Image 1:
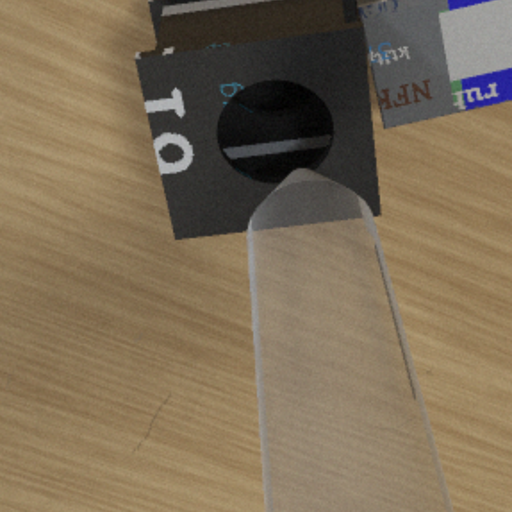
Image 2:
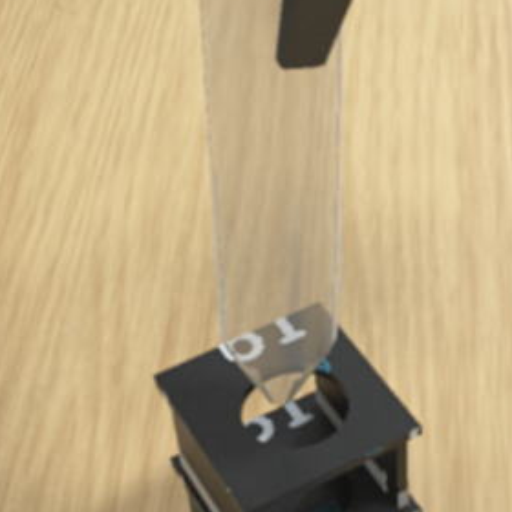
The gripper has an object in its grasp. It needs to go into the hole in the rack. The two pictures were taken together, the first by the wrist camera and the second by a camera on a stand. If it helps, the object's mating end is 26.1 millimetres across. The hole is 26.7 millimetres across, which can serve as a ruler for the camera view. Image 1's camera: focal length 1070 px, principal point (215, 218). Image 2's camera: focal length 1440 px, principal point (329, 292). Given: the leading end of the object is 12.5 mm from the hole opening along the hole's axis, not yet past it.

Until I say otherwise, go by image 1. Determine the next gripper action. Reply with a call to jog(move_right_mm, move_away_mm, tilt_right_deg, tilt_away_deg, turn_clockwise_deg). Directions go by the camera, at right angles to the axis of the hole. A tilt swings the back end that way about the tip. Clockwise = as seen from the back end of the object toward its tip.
jog(-5.5, -5.5, -3, 3, 0)

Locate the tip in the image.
(302, 181)

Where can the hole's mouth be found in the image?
(275, 133)

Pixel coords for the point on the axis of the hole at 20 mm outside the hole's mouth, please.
(276, 178)

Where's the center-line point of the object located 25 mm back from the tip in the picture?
(312, 241)

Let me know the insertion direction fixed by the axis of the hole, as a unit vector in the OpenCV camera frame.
[0.03, -0.55, 0.84]

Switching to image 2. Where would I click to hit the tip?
(279, 395)

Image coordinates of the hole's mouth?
(295, 405)

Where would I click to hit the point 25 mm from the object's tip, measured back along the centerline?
(278, 323)

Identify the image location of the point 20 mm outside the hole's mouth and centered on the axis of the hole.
(289, 350)

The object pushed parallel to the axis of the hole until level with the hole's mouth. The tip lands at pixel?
(283, 429)

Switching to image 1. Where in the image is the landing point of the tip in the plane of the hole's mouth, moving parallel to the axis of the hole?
(300, 153)

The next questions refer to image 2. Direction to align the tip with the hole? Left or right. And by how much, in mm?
Right, 3.4 mm
